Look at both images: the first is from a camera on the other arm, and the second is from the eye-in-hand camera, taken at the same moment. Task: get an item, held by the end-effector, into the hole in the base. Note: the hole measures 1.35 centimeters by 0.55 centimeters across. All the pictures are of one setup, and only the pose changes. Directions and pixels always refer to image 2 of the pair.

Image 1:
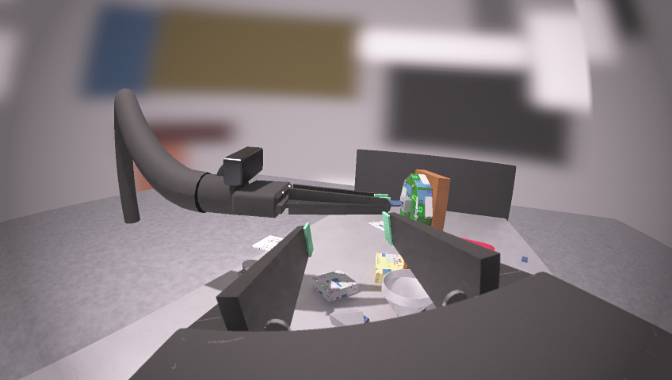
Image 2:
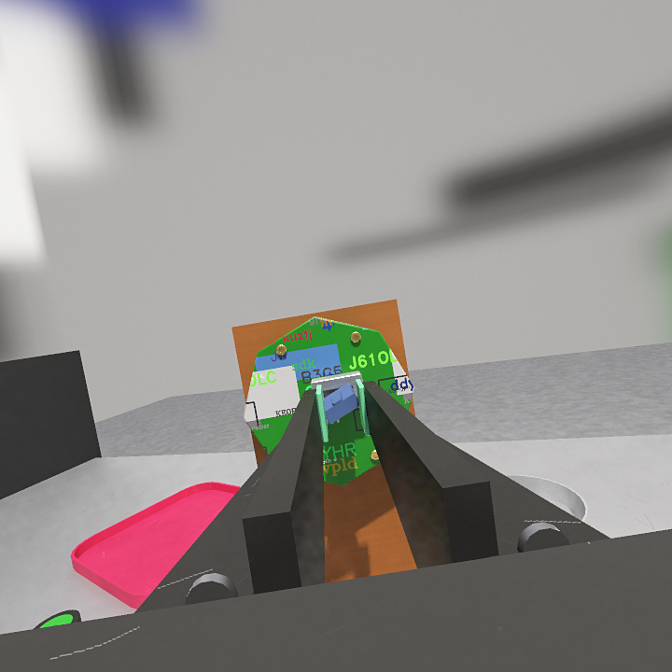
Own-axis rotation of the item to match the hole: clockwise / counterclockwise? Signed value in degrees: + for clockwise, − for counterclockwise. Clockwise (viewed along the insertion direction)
23

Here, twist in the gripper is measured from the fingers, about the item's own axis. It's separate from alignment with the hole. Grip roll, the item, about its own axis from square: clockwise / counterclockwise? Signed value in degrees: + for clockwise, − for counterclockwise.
-25

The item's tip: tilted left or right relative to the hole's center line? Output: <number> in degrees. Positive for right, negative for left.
-1

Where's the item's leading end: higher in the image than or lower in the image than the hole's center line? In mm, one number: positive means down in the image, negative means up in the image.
-0.1

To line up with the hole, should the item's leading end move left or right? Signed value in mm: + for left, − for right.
0.2

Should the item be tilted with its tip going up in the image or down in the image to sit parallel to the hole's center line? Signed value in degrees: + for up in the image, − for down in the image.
-5

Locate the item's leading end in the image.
[339, 394]

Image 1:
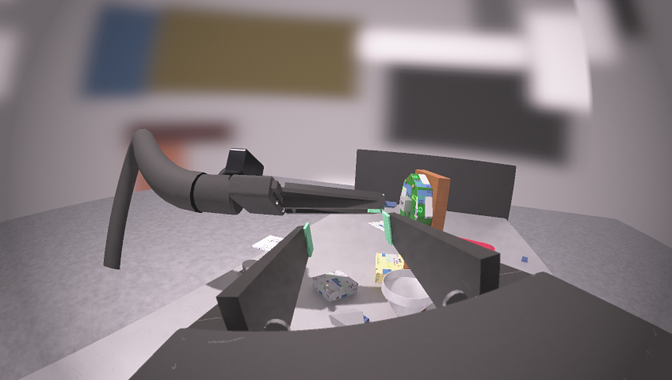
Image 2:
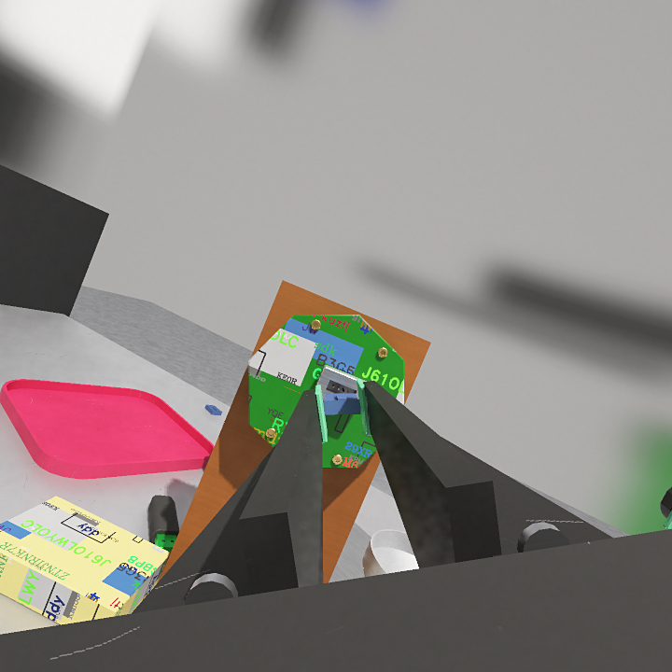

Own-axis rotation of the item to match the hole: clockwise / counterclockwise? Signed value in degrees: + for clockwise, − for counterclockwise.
23

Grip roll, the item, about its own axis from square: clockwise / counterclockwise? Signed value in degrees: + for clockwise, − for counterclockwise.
8

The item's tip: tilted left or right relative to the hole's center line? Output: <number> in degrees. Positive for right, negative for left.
0

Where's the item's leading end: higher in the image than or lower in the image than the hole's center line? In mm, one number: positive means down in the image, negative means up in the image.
2.2

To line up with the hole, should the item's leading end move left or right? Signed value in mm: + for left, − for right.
-0.7

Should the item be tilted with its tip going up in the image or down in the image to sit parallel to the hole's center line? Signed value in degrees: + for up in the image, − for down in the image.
2

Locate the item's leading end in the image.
[340, 399]

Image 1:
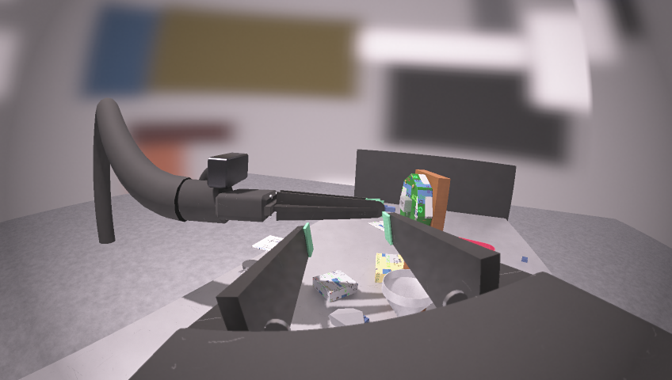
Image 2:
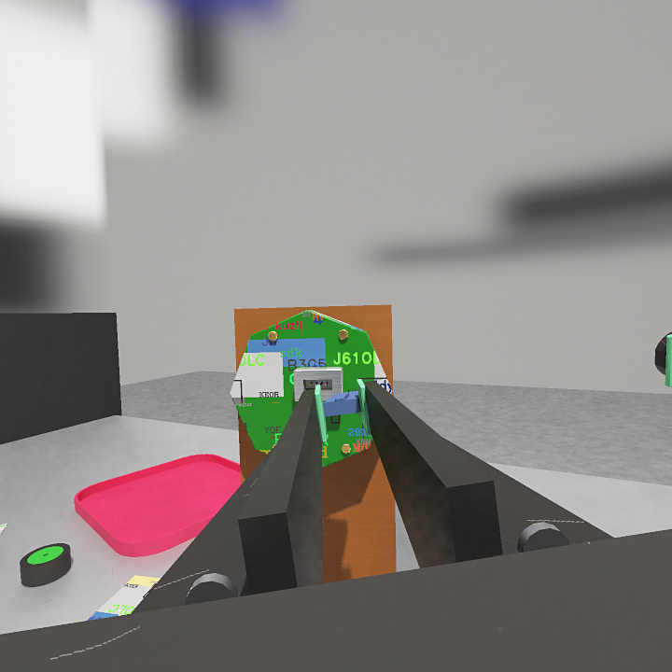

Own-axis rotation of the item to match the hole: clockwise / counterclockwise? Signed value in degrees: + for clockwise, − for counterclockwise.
8

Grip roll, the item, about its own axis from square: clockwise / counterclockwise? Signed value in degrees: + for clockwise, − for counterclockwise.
-1

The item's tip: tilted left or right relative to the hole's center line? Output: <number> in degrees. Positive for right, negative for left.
9

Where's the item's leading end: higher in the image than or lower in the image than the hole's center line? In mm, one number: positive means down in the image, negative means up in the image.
3.1

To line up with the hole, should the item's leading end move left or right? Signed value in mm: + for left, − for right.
15.3

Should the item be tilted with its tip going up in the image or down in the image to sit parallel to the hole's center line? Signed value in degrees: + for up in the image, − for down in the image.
0

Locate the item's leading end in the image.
[349, 397]

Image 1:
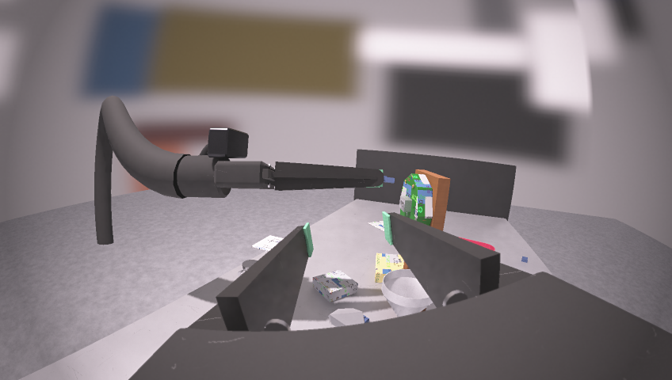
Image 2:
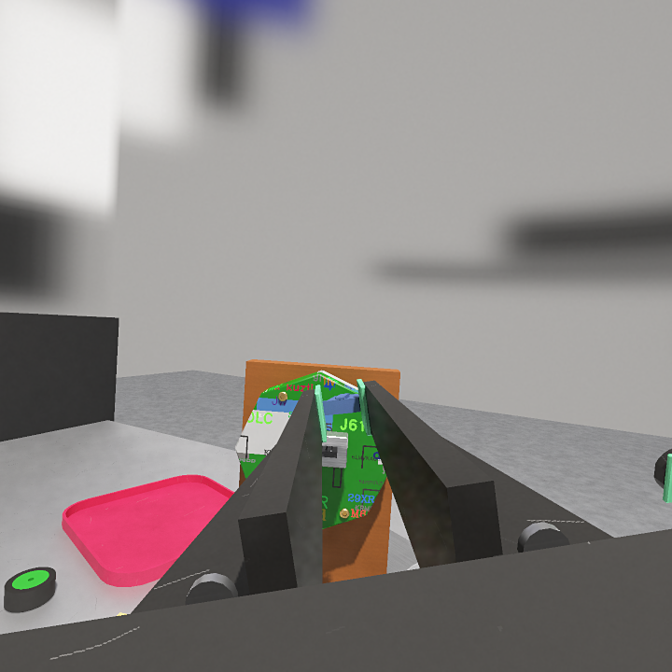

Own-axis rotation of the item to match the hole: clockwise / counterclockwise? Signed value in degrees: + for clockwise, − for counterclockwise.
12

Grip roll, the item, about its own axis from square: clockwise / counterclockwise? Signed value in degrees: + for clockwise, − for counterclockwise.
1

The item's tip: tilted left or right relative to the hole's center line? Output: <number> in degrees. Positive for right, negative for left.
9

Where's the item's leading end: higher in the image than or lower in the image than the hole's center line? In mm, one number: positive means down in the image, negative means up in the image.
-27.3

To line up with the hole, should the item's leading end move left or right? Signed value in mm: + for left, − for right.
13.0

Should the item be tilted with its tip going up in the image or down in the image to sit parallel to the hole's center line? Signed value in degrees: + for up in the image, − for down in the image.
3

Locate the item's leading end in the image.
[349, 400]
